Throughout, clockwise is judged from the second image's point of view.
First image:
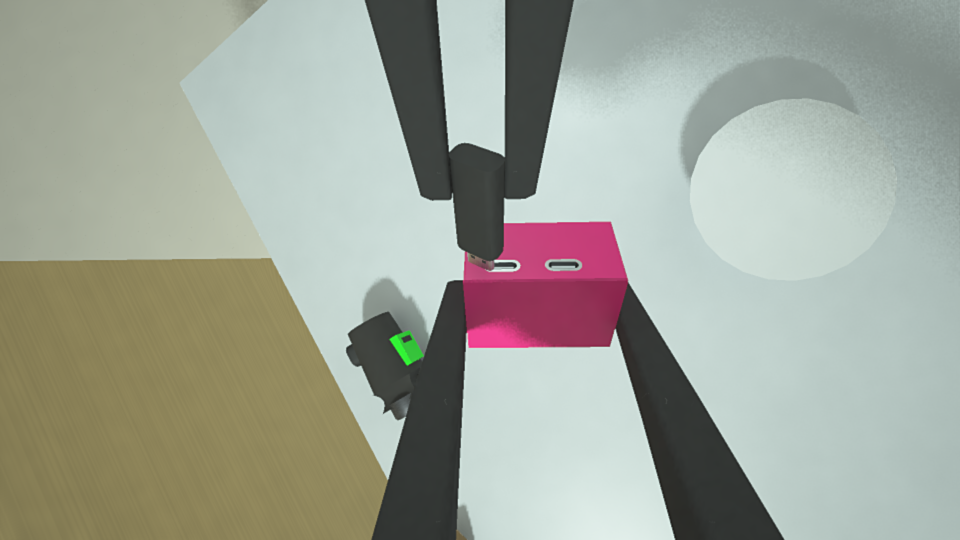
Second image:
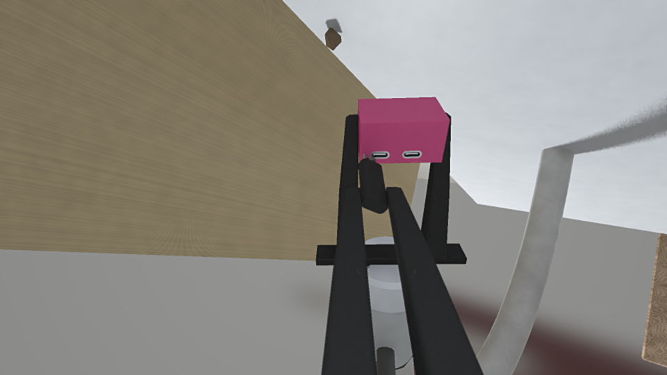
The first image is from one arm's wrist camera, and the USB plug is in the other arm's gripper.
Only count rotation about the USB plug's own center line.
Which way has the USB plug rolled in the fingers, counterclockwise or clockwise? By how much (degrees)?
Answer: 31° clockwise
